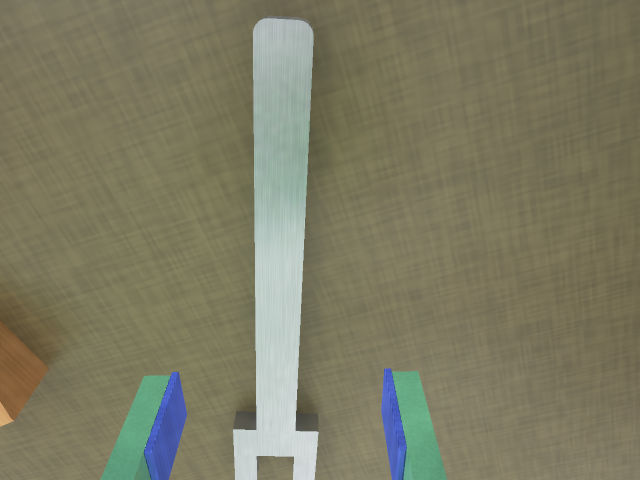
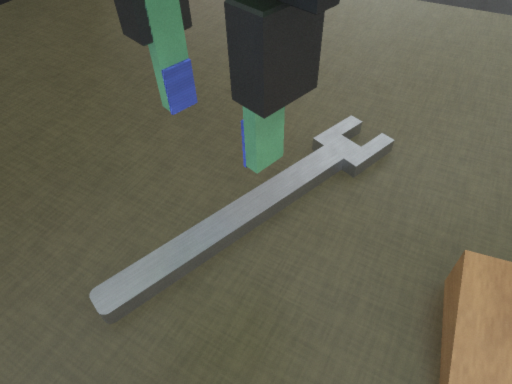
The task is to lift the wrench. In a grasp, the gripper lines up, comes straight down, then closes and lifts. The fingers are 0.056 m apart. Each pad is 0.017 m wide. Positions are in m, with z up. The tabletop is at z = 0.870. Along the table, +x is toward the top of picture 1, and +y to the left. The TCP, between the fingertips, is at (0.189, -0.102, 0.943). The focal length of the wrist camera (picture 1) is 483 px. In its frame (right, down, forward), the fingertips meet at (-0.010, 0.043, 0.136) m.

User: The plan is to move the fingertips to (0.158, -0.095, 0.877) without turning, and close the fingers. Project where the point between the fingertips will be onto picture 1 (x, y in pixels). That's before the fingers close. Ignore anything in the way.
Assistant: (278, 328)

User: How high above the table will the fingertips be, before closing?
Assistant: 0.007 m

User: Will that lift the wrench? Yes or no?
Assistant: Yes
